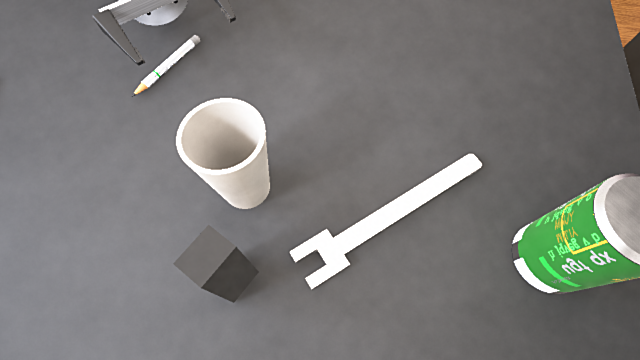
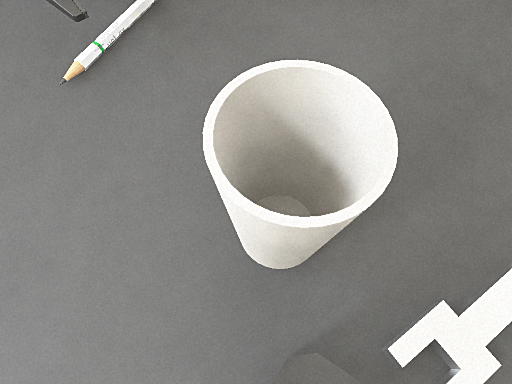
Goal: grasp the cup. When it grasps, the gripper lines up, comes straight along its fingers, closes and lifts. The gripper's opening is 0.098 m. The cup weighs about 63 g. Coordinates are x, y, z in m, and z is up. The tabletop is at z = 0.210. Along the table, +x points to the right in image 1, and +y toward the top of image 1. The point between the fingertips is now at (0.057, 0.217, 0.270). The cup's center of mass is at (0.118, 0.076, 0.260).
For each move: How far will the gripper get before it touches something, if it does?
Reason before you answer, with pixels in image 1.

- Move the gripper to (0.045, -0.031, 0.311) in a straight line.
Path of the gripper's tip: (188, 40) to (93, 275)
Height above the table: 0.060 m to 0.101 m
After 0.153 m, a finger hits the cup at (201, 122).
Answer: About 0.153 m
